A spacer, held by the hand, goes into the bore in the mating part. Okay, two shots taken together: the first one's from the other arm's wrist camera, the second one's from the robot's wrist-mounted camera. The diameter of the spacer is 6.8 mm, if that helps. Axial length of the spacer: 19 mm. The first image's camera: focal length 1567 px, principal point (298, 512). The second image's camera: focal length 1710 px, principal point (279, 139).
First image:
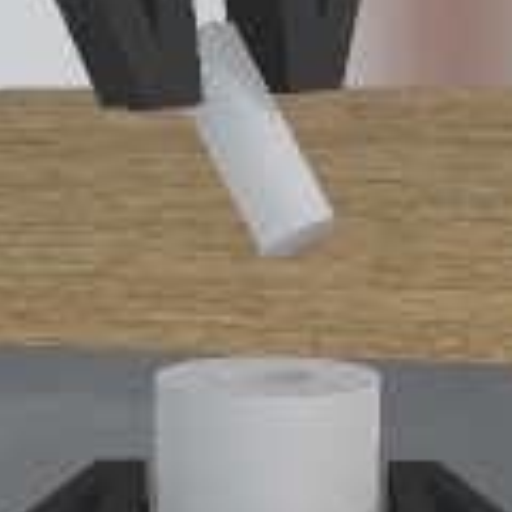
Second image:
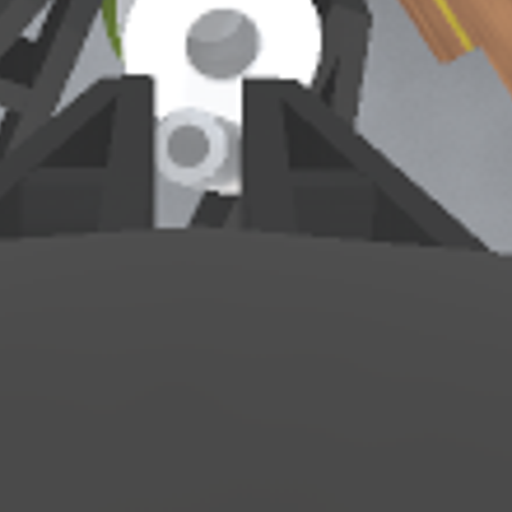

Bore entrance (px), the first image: (267, 375)
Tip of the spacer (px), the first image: (299, 237)
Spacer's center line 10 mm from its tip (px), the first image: (245, 133)
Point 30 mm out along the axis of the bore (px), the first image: (268, 31)
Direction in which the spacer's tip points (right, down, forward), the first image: [0.46, 0.89, -0.02]
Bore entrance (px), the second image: (222, 45)
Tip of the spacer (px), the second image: (235, 159)
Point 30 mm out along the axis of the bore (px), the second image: (261, 154)
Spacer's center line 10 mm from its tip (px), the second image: (211, 152)
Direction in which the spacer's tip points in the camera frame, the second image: [0.19, 0.07, 0.98]
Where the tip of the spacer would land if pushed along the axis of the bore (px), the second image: (220, 112)
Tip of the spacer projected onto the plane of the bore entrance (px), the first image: (298, 390)
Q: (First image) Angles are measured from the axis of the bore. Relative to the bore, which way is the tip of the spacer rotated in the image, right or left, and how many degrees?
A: Right, 28 degrees
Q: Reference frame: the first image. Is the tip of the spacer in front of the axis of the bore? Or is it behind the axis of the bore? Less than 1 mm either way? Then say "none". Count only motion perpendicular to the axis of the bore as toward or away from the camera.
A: In front
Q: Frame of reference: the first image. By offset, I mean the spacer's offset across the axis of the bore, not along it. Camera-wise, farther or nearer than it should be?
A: Nearer
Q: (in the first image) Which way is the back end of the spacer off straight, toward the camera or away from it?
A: Away from the camera, by 17°.
